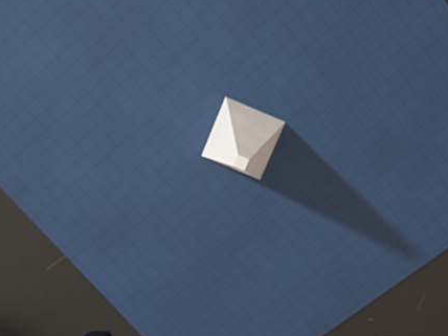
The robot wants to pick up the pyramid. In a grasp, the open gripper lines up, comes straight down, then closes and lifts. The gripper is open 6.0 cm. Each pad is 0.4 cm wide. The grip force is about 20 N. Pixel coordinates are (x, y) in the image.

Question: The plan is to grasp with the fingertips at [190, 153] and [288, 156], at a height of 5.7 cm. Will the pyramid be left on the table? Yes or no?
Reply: No
